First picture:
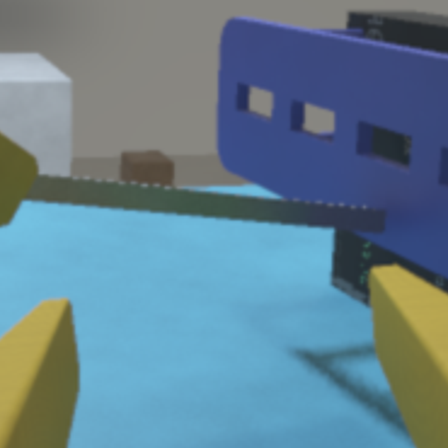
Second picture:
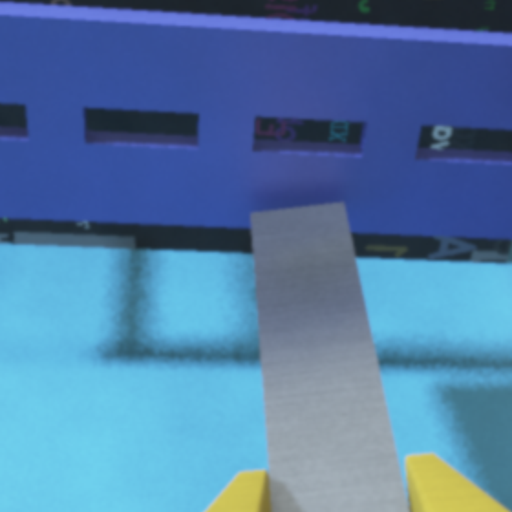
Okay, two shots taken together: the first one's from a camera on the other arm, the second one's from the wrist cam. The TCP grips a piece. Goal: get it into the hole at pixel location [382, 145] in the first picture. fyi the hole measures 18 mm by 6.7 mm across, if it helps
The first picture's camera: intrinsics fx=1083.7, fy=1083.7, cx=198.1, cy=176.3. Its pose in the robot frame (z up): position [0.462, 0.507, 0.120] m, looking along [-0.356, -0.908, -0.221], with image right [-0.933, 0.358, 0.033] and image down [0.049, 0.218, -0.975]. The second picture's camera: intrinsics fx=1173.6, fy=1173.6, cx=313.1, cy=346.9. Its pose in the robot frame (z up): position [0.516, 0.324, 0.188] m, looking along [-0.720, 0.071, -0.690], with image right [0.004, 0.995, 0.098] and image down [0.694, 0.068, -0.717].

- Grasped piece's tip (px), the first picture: [361, 218]
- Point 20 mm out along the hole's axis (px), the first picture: [288, 151]
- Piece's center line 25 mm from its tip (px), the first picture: [246, 207]
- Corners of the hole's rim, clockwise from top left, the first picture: [358, 119], [411, 136], [409, 173], [355, 153]
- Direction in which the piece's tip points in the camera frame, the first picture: [0.89, 0.10, 0.44]
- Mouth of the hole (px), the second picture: [309, 137]
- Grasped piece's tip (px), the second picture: [298, 218]
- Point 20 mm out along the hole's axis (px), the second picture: [316, 213]
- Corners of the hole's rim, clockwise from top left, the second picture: [254, 116], [367, 122], [362, 157], [252, 151]
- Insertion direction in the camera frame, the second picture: [-0.06, -0.70, 0.72]
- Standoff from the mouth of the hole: 3 mm
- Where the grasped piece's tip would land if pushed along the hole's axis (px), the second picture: [297, 207]
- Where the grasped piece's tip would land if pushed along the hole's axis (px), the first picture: [375, 217]
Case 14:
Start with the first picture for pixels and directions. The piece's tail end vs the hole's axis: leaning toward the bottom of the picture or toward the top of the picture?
Up
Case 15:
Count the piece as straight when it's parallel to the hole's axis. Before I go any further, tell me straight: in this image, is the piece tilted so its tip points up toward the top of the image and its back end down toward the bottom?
No
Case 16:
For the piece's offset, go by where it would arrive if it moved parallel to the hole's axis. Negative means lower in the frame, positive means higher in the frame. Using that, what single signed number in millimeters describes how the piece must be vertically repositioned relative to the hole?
+13 mm
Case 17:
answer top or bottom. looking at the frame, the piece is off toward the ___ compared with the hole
bottom
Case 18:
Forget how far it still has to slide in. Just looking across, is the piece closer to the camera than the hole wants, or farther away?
farther away
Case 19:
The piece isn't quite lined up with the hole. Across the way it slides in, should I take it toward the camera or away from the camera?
toward
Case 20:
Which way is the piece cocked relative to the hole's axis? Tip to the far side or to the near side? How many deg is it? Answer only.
Far side, 3°
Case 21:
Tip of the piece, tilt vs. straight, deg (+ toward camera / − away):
-3°
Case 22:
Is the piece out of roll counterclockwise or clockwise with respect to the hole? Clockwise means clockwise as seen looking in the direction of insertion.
Counterclockwise
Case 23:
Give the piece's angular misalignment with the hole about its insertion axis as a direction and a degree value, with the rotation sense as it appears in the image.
anticlockwise 10 deg
